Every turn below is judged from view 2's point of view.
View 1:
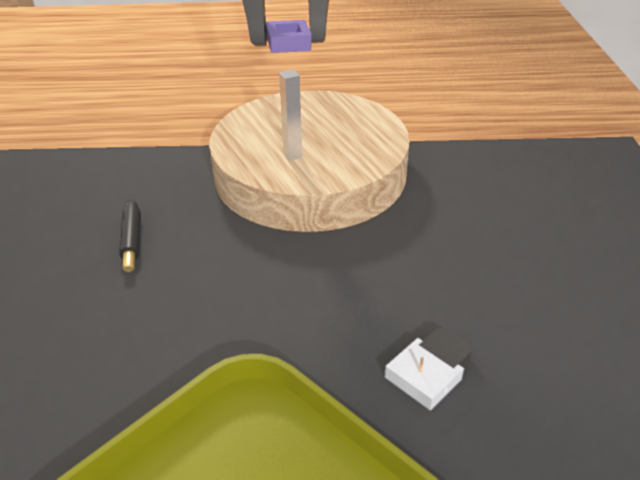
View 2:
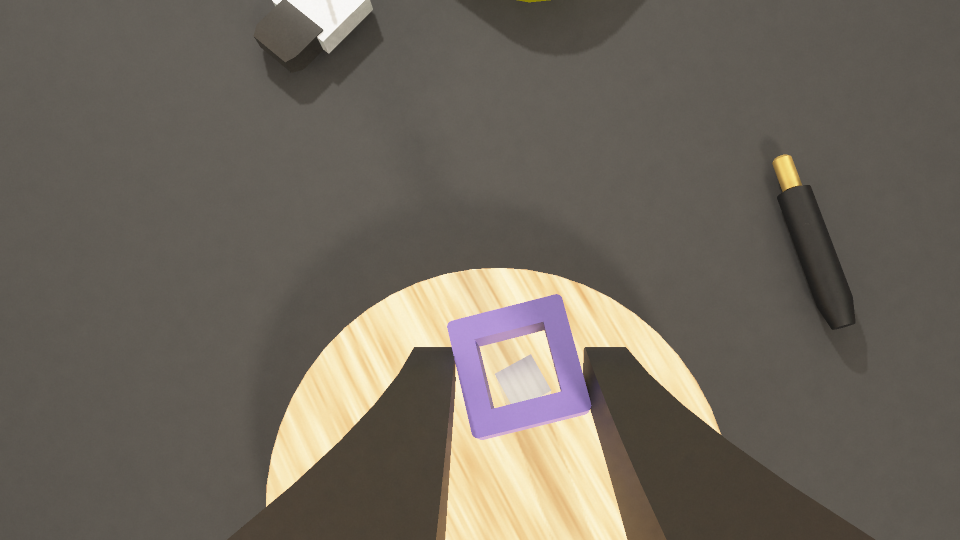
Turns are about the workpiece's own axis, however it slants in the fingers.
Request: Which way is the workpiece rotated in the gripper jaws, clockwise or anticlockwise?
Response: Anticlockwise
